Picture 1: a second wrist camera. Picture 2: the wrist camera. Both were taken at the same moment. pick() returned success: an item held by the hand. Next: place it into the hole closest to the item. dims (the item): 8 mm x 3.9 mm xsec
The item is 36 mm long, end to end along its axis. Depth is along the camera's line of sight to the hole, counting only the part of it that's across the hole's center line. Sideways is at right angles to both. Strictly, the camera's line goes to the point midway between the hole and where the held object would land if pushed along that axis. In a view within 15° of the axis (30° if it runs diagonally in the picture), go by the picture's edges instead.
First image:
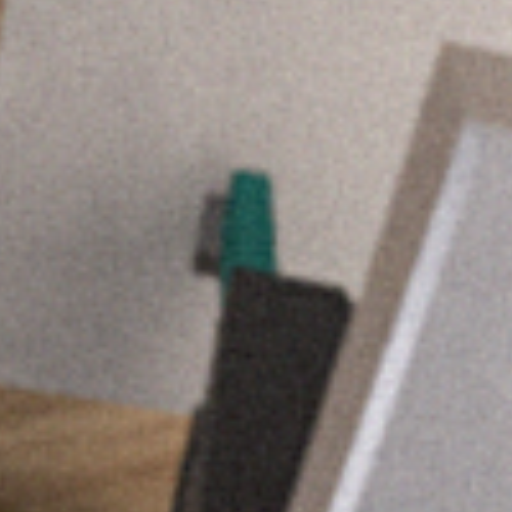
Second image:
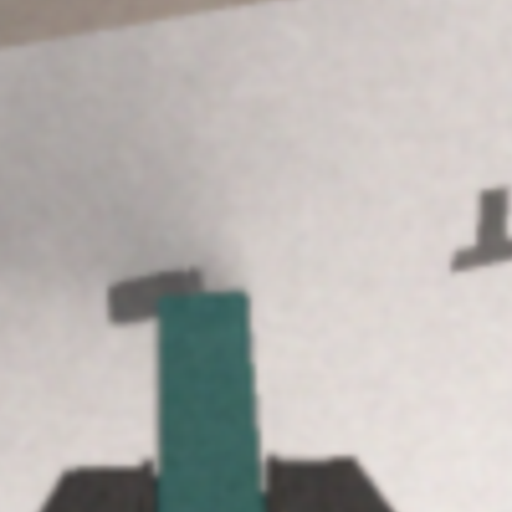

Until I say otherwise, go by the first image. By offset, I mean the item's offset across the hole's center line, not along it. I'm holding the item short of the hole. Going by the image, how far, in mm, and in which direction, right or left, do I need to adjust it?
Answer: 2 mm, left
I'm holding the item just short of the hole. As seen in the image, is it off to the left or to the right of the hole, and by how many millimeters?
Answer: To the right, 2 mm
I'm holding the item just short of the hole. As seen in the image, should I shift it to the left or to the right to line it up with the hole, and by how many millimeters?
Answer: To the left, 2 mm
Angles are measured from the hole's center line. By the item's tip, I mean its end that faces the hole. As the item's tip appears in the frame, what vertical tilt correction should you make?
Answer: Tip tilted down
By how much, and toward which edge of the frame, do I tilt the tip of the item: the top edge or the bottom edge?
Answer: 16° toward the bottom edge
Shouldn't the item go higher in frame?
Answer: No
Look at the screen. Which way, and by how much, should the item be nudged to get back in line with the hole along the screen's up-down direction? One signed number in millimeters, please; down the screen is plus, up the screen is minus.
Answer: +3 mm
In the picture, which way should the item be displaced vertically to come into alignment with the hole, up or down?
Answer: Down
